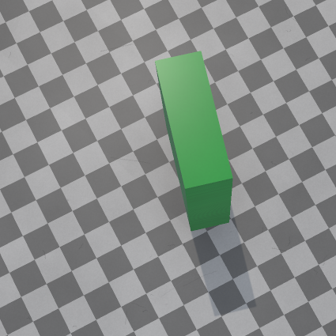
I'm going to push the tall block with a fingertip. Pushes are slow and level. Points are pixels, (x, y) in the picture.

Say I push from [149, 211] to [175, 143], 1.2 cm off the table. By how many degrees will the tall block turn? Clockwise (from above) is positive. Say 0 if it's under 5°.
17
